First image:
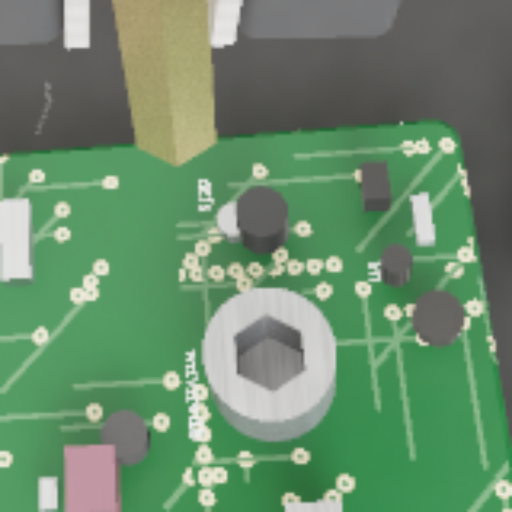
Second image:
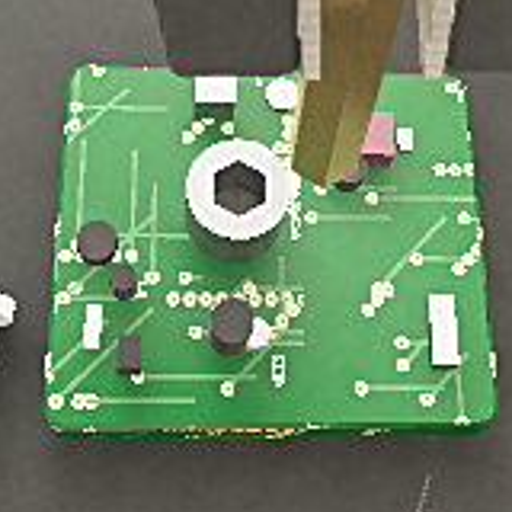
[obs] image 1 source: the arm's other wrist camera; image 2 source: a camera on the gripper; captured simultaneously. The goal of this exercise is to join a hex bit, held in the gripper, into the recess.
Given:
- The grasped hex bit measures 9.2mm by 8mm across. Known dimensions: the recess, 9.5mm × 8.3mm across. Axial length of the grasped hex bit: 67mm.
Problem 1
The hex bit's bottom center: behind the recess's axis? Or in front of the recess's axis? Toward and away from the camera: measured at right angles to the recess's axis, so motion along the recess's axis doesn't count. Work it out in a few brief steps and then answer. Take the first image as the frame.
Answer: The first image: bottom at (175, 126), recess at (269, 352)
The second image: bottom at (322, 155), recess at (238, 188)
Let g be the gap along the axis, d the offset away from the first image's camera, and s the offset to the right in the first image
s ≈ -6.1 mm
In the first image it looks 22.9 mm out along the axis: 0.24 g + 0.97 d + 0.06 s = 22.9
In the second image it looks 5.8 mm out along the axis: 0.36 g - 0.9 d - 0.24 s = 5.8
Solving: g = 44.5 mm, d = 13.0 mm
Answer: behind
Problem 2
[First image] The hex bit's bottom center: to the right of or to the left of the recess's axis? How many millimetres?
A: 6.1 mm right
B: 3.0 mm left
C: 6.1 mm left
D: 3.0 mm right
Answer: C
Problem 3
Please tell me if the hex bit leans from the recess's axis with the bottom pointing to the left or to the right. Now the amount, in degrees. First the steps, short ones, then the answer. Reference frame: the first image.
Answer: Bottom at (175, 126)
20 mm back along its center line: (166, 43)
If it were straight, that would be at (157, 44)
The difference has a component of 8.7 px to the right
At about 10.98 px/mm, that's 8.7 / 10.98 = 0.8 mm
Its rear end leans asin(0.8 / 20) = 2° that way, so its bottom points to the left
Answer: left, 2°
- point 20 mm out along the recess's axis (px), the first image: (264, 307)
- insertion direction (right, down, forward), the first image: [0.14, 0.50, 0.86]
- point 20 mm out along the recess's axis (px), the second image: (248, 137)
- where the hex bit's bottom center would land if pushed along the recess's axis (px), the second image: (286, 267)
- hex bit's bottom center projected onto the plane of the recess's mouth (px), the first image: (203, 256)
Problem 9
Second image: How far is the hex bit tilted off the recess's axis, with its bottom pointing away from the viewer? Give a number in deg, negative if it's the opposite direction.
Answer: 1
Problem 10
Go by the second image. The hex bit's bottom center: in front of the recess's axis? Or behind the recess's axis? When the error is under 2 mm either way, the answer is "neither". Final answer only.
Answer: in front
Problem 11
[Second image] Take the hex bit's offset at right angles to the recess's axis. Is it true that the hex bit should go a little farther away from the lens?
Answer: Yes
